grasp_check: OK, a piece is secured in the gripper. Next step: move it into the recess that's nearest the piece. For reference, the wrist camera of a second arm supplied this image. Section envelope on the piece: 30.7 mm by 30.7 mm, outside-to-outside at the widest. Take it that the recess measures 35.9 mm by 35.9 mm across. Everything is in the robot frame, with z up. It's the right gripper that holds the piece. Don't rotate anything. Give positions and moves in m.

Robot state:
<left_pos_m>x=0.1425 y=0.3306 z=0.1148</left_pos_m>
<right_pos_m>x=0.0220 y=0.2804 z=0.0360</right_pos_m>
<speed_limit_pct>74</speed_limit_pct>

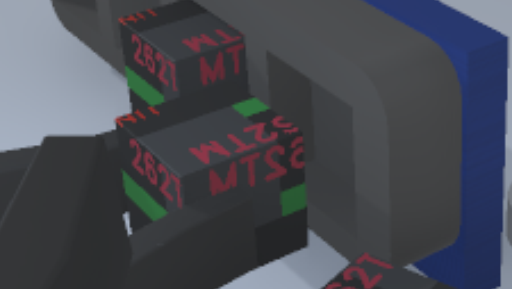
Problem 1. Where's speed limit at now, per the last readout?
74%
